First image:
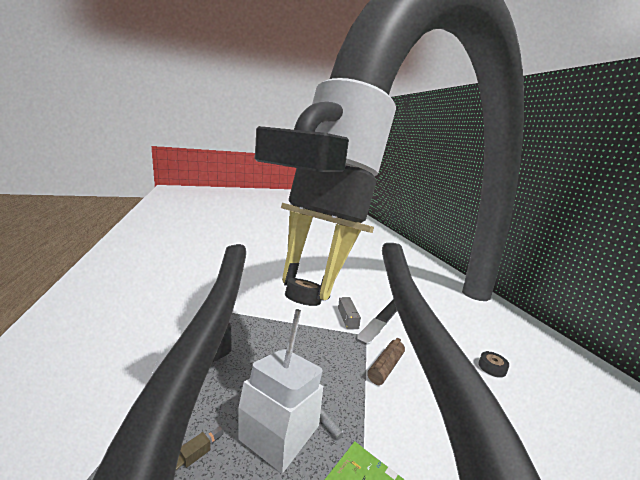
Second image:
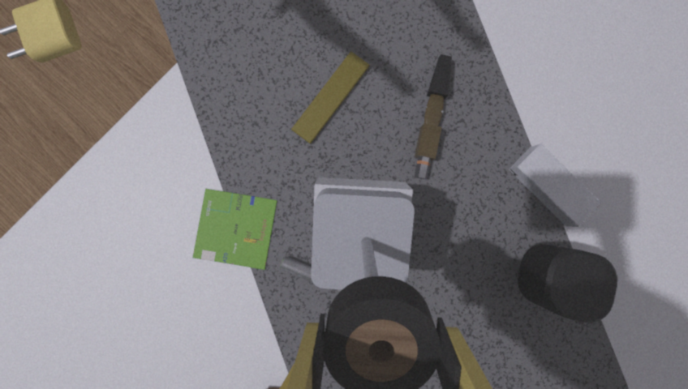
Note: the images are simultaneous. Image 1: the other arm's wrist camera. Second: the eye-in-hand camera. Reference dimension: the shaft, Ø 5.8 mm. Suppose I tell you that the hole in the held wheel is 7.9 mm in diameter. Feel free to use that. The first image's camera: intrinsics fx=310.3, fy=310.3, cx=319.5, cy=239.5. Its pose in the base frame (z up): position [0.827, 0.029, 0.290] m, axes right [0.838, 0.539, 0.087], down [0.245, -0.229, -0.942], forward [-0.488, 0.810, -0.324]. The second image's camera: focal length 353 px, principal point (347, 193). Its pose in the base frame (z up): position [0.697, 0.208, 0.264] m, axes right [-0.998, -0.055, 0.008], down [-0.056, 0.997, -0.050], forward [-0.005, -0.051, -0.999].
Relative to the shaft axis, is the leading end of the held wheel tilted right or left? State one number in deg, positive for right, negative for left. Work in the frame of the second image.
2
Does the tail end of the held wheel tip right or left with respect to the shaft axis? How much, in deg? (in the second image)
left, 2°
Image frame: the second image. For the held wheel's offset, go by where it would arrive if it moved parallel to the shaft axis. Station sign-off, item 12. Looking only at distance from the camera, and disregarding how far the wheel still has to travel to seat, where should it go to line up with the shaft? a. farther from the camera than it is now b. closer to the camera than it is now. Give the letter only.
b
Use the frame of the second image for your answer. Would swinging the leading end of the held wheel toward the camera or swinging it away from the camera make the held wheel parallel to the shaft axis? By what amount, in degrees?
away, 2°
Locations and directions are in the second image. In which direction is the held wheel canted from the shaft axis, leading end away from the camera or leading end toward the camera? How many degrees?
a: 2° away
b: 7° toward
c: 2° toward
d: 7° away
c
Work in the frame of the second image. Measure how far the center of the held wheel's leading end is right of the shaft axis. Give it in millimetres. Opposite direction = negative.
0.2
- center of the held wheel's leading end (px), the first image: (302, 299)
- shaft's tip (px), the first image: (298, 310)
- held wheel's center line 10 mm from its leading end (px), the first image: (305, 289)
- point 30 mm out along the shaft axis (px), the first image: (305, 279)
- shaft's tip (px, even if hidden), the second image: (373, 293)
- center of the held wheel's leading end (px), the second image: (378, 322)
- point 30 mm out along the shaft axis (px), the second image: (380, 343)
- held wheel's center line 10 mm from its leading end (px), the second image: (380, 340)
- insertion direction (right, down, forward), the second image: [0.01, -0.20, 0.98]
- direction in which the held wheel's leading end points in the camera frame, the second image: [0.03, -0.24, 0.97]
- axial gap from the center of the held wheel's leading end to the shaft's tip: 9.5 mm
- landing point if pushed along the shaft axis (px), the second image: (376, 308)
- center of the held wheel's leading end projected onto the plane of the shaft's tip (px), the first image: (300, 308)
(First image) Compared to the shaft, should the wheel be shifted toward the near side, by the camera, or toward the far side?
Toward the near side, 5.7 mm.
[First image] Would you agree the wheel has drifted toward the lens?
No
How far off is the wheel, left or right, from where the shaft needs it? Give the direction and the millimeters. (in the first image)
1.7 mm right
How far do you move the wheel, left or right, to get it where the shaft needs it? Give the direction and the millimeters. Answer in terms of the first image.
1.7 mm left
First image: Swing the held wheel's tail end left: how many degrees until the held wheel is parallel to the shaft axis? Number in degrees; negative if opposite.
2
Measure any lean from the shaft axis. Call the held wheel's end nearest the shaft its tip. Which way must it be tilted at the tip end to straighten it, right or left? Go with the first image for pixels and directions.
right
